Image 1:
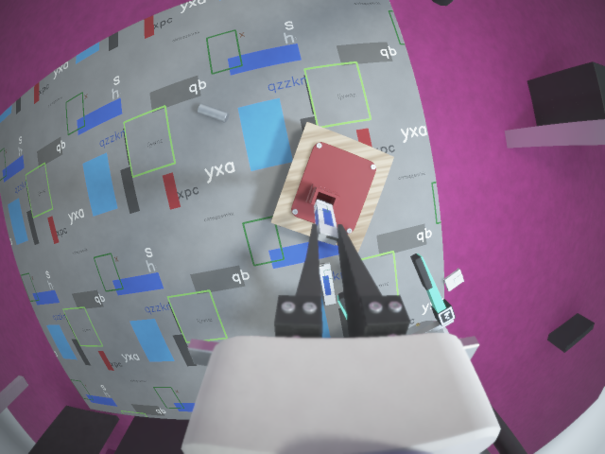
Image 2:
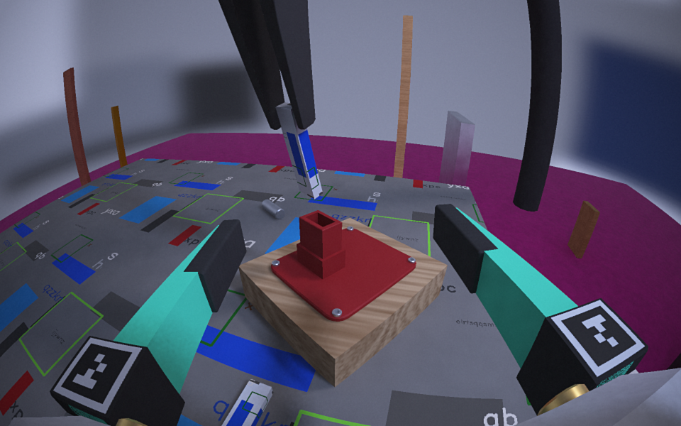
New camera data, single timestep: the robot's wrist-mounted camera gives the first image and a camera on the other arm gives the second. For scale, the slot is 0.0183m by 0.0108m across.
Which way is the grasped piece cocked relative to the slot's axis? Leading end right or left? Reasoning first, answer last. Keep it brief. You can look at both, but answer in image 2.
Leading end at (311, 192)
50 mm back along its center line: (291, 120)
If it were straight, that would be at (310, 113)
The difference has a component of 17.7 px left
At about 1.79 px/mm, that's 17.7 / 1.79 = 9.9 mm
Its tail end leans asin(9.9 / 50) = 11° that way, so its leading end points right
Final answer: right
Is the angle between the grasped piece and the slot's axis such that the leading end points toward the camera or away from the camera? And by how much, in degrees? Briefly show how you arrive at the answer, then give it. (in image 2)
If it were straight, the grasped piece would be seen about 68° from end-on
It's seen about 55° from end-on
Its tail end leans 68 - 55 = 13° toward the camera, so its leading end points away from the camera
Final answer: away, 13°
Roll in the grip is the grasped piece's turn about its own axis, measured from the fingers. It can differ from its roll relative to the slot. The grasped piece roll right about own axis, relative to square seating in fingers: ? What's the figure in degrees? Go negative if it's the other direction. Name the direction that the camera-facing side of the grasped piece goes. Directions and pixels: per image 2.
-19
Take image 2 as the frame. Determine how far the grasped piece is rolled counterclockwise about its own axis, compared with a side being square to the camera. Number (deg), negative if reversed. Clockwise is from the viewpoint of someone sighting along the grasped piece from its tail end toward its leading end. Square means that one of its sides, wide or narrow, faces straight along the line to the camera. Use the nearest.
32
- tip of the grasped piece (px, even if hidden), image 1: (322, 205)
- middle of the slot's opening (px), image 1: (325, 200)
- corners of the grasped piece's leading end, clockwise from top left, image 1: (317, 199), (331, 204), (328, 210), (314, 205)
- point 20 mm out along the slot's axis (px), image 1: (328, 202)
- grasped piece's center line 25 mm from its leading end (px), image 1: (324, 217)
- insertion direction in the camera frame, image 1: [-0.05, -0.17, 0.98]
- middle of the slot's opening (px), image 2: (320, 219)
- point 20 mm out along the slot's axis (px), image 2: (319, 191)
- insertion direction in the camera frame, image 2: [-0.02, 0.89, 0.45]
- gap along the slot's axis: 18.9 mm
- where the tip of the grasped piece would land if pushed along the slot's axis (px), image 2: (312, 219)
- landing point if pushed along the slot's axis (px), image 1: (320, 202)
